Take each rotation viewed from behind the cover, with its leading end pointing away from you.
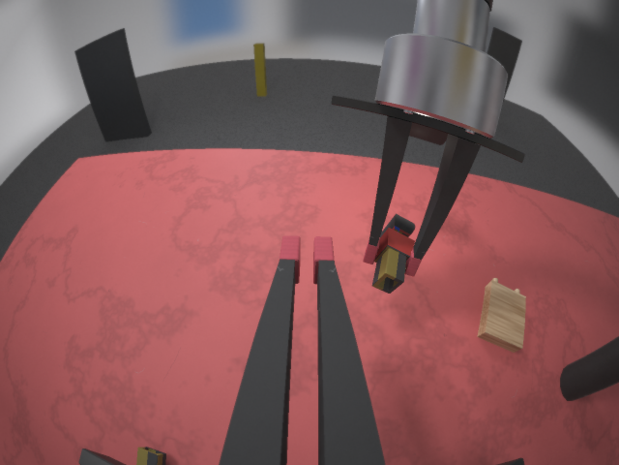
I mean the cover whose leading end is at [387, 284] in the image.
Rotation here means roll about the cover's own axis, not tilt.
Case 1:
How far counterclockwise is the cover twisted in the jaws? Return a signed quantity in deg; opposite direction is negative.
+15
